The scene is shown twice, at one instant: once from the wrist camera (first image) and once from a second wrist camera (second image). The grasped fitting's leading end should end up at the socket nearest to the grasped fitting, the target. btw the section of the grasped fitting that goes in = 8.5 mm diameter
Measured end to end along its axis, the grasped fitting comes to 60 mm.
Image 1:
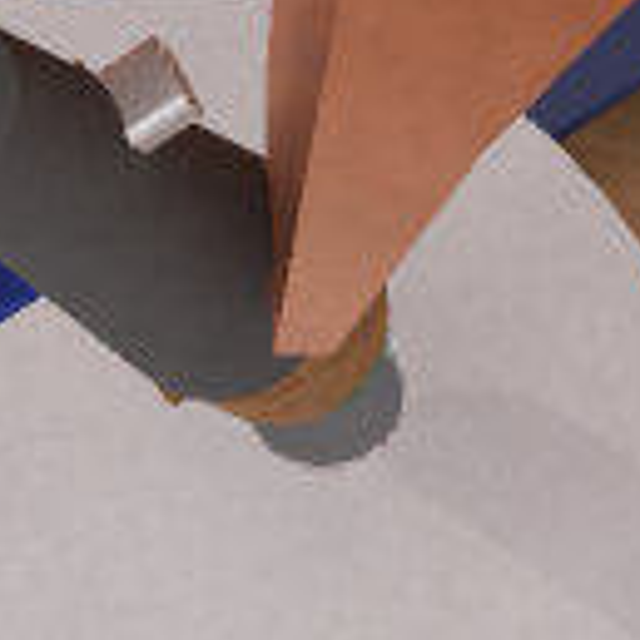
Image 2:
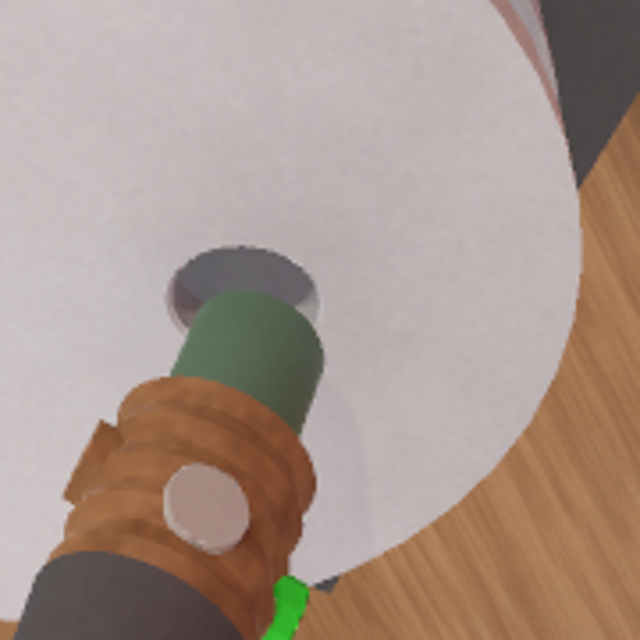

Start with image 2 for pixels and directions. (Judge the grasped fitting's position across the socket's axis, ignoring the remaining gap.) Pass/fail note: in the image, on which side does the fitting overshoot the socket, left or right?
Right
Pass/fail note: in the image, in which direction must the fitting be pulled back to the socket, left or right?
Left
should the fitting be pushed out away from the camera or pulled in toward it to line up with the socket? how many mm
pushed out away from the camera, 1 mm
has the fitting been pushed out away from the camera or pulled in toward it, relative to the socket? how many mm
pulled in toward the camera, 1 mm
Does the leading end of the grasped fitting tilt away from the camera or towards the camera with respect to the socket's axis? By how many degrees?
Away, 1°
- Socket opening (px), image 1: (325, 387)
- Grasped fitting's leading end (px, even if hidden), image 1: (320, 340)
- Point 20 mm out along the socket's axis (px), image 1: (309, 267)
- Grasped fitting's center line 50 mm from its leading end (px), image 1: (30, 157)
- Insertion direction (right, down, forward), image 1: [0.14, 0.14, 0.98]
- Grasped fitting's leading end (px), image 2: (260, 339)
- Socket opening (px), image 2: (244, 304)
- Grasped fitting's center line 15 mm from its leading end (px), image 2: (184, 528)
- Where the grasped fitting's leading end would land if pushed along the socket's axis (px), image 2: (262, 292)
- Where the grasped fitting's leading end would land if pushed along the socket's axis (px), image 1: (323, 362)
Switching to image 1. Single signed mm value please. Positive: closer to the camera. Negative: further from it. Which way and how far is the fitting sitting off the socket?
-2
